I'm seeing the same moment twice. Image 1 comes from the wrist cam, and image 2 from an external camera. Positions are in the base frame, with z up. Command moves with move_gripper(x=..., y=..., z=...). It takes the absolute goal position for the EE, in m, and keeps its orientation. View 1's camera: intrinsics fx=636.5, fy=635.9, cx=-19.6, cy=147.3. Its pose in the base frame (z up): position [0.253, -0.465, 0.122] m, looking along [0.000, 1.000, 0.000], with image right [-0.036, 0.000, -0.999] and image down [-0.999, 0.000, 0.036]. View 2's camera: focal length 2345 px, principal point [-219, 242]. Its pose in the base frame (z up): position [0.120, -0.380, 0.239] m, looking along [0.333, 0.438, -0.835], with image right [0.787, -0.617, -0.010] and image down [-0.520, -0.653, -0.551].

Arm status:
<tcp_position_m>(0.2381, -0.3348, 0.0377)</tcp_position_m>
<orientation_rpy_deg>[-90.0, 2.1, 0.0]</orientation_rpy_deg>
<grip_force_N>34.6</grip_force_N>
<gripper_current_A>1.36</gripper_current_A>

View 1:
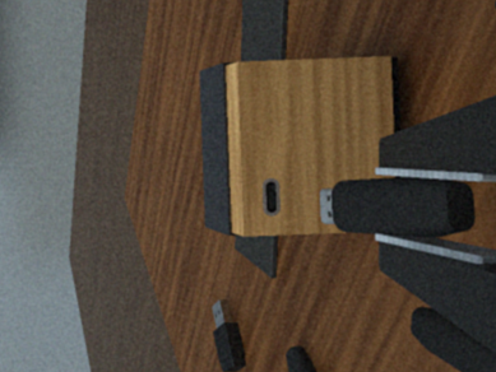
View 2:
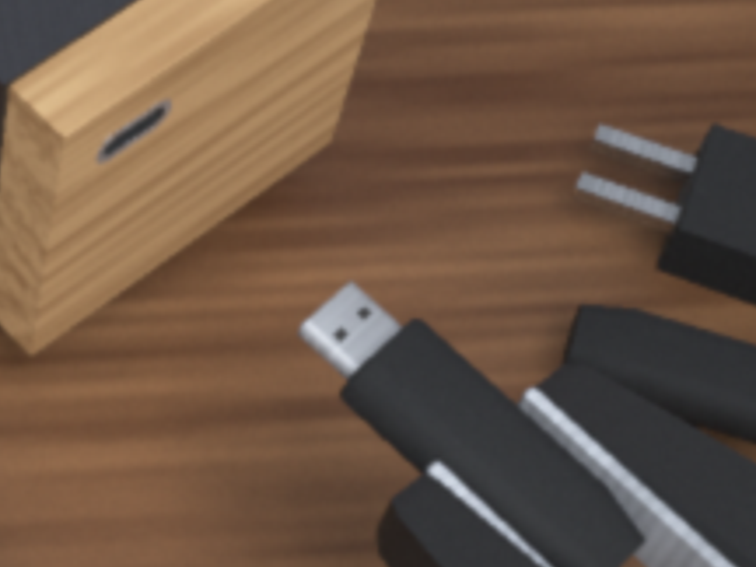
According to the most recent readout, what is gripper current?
1.36 A
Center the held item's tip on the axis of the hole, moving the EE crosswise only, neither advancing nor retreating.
move_gripper(x=0.2381, y=-0.3348, z=0.0377)
